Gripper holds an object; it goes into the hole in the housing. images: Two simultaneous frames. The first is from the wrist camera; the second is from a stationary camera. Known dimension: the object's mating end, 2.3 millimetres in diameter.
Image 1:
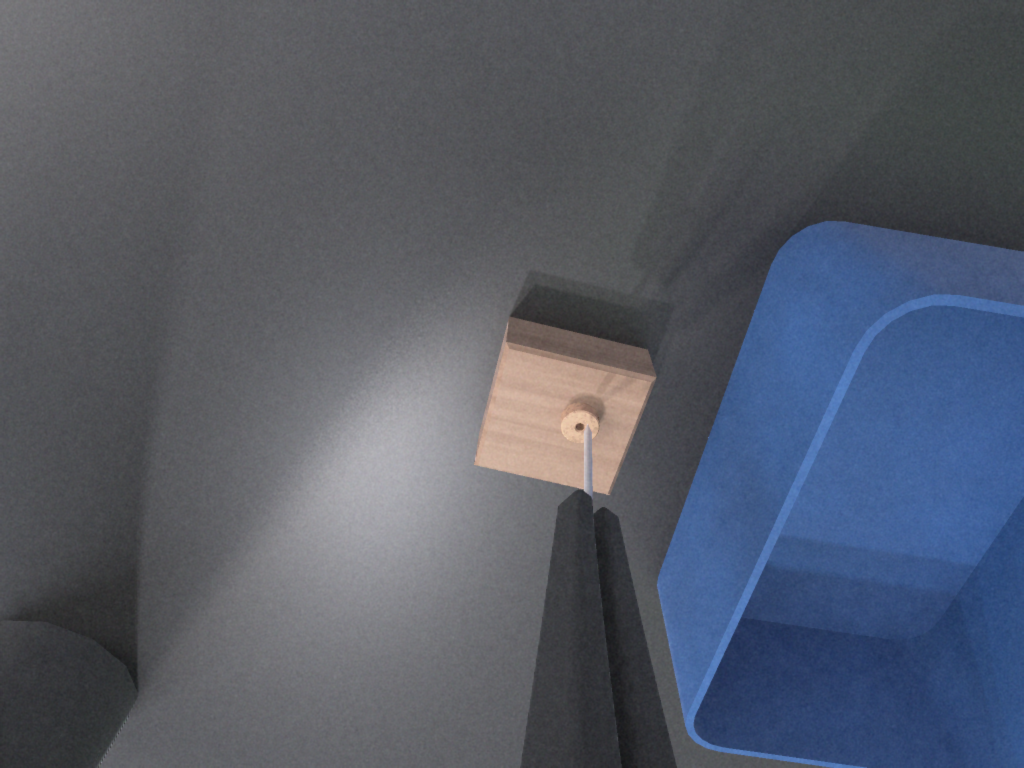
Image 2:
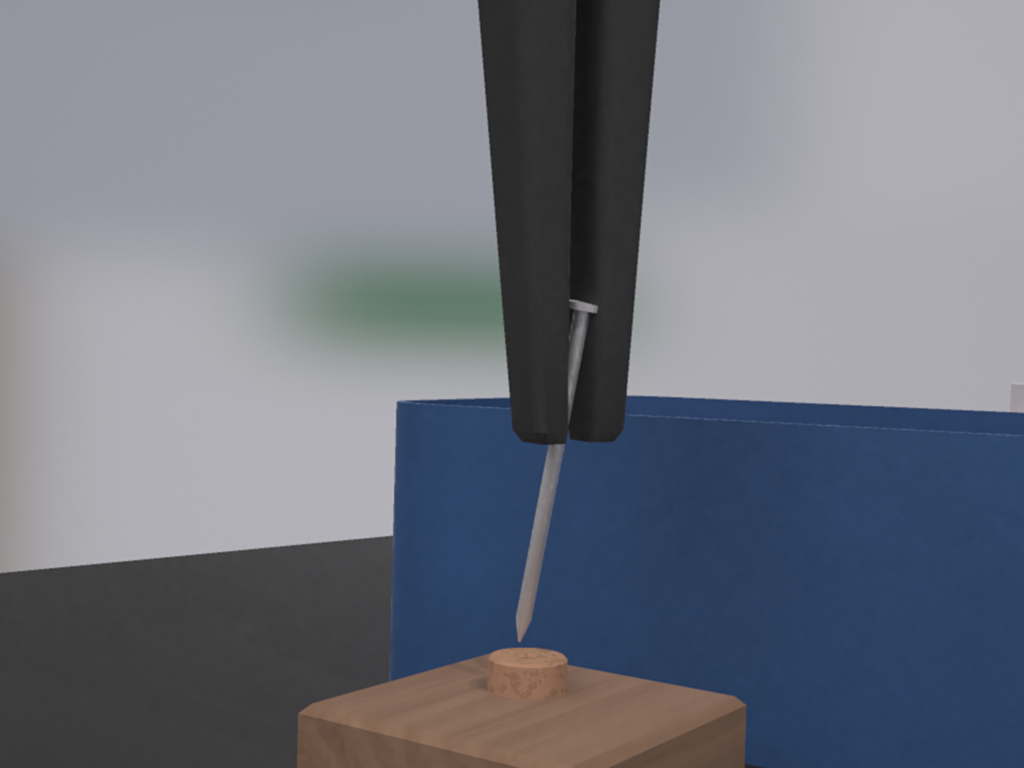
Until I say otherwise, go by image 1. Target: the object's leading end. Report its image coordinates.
(587, 424)
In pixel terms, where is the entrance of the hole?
(580, 427)
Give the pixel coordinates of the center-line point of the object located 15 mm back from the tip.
(588, 460)
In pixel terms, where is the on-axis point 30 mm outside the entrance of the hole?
(585, 488)
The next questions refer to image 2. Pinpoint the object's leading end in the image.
(519, 641)
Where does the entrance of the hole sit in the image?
(527, 655)
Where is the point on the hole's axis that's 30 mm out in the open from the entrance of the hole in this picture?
(533, 455)
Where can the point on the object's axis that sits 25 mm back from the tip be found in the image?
(549, 481)
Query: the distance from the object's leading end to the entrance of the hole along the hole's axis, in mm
1.5 mm
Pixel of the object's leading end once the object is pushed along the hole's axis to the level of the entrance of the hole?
(518, 651)
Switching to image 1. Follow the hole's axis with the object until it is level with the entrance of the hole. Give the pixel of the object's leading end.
(587, 421)
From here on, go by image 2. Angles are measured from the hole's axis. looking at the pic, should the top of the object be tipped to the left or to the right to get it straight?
left
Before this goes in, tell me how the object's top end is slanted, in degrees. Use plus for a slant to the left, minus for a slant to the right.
-8.9°
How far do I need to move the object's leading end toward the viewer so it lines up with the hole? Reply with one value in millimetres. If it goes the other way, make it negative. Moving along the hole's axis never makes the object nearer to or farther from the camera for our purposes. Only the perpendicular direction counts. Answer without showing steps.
2.7
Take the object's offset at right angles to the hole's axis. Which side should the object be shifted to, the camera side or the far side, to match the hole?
The camera side, 2.7 mm.
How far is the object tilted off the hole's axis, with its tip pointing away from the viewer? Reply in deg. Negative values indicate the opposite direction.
5.9
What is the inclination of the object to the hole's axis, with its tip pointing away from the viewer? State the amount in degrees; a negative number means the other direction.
5.9
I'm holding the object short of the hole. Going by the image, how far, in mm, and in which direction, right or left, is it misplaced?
1.4 mm, left
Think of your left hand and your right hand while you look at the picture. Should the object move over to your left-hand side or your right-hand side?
It should move over to the right-hand side.
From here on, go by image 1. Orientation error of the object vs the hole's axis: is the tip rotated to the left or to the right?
right
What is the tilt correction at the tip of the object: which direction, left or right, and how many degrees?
Left, 3.7°
